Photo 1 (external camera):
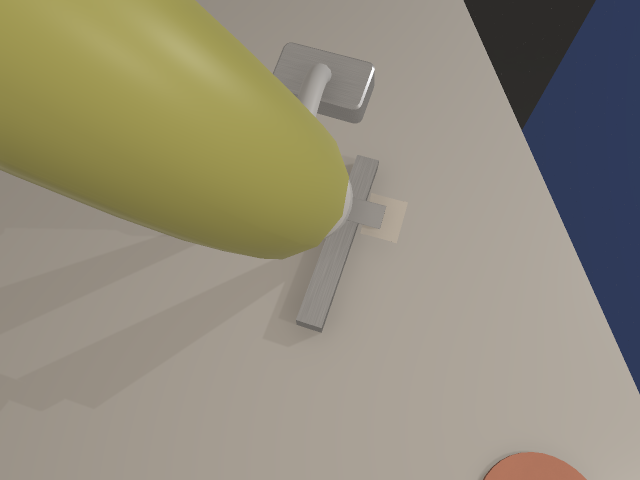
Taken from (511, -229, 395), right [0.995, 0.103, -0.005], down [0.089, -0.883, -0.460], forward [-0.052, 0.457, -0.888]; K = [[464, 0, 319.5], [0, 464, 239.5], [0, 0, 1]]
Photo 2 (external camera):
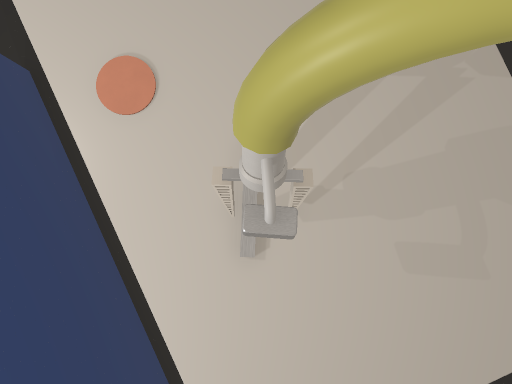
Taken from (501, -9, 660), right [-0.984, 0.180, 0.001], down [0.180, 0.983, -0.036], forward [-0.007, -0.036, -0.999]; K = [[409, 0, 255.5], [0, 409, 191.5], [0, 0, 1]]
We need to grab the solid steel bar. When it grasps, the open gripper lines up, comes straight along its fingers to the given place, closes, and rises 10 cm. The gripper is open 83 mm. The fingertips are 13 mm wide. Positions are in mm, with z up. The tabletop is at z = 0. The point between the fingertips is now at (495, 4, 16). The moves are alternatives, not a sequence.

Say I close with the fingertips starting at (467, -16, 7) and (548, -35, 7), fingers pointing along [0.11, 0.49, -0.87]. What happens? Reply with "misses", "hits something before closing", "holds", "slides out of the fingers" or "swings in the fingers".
holds

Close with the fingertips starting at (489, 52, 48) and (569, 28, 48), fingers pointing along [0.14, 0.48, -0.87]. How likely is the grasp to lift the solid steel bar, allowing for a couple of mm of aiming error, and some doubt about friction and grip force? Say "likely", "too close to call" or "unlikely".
unlikely

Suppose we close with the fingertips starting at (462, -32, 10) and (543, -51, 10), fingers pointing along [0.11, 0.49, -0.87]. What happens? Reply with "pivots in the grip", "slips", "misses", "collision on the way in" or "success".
success

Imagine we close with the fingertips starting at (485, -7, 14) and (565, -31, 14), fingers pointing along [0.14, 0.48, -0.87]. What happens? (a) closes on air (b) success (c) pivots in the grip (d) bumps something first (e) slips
b

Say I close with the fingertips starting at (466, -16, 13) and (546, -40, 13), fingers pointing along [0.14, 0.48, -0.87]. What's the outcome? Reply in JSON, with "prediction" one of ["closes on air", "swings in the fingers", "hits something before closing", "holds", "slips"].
{"prediction": "holds"}

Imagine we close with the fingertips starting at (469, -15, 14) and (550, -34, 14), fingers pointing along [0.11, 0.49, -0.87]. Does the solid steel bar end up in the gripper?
Yes

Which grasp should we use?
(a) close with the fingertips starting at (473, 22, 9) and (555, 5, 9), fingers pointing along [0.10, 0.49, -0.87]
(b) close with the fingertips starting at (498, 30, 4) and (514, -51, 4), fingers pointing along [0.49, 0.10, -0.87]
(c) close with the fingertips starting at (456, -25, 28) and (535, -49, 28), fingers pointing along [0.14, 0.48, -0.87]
(a)
